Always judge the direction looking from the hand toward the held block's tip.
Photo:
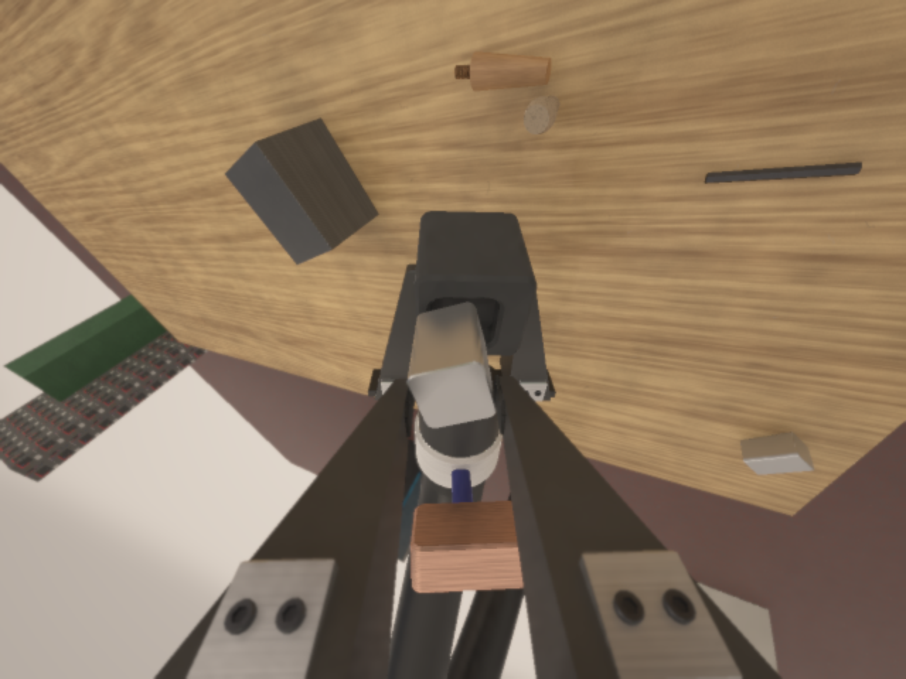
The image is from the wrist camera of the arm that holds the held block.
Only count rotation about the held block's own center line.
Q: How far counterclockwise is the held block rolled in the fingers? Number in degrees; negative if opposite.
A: 14
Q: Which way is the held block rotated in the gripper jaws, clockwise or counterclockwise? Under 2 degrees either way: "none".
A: counterclockwise
